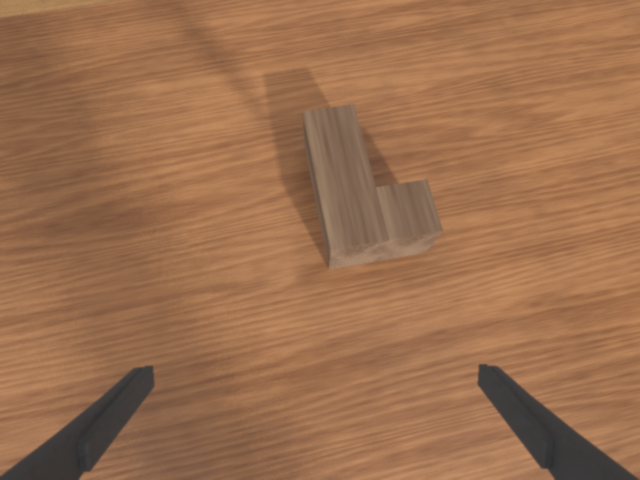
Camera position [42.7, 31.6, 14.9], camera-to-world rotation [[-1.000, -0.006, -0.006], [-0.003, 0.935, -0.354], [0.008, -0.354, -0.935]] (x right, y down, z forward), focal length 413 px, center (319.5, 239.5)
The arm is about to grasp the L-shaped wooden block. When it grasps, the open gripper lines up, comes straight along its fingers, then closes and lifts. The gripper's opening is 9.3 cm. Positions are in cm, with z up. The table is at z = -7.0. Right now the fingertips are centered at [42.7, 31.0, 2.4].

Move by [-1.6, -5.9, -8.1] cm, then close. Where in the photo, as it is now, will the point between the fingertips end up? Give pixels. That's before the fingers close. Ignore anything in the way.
[348, 264]

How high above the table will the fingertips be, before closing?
1.3 cm

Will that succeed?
No
